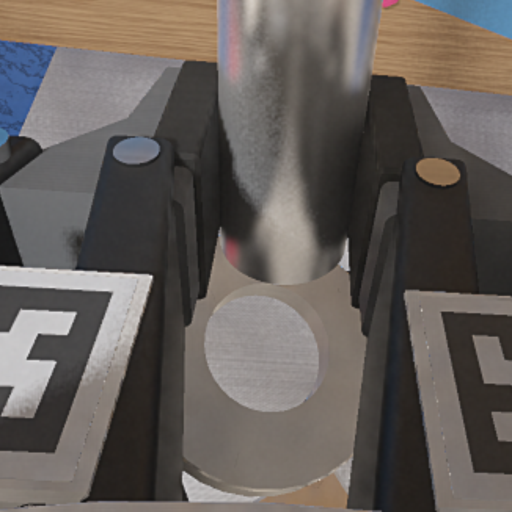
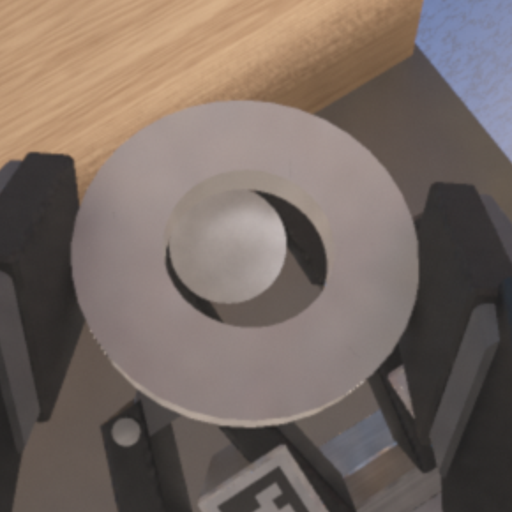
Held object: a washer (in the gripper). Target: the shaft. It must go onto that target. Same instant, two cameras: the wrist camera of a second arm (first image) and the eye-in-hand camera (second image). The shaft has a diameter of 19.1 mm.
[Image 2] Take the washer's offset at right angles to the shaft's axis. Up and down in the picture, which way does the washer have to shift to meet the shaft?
Up

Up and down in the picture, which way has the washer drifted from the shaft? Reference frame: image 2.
Down

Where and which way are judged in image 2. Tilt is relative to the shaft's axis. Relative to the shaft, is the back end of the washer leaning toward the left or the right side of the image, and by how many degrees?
Toward the right side, 4 degrees

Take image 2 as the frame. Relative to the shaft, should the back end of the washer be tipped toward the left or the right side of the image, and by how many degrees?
Toward the left side, 4 degrees

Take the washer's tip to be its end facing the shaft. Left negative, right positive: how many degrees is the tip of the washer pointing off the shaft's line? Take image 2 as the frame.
-4°

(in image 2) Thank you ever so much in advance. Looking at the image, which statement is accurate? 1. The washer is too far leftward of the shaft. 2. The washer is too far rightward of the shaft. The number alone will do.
2

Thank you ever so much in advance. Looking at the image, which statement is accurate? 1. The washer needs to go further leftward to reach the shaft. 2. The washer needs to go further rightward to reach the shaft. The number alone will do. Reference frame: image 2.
1

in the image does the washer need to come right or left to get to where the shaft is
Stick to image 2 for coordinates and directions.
left

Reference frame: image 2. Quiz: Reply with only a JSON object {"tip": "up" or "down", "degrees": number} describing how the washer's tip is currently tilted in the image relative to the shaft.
{"tip": "down", "degrees": 23}

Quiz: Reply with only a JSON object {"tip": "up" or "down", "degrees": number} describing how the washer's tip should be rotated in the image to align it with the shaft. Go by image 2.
{"tip": "up", "degrees": 23}

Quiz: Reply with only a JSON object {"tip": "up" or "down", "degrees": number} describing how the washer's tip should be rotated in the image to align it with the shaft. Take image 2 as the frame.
{"tip": "up", "degrees": 23}
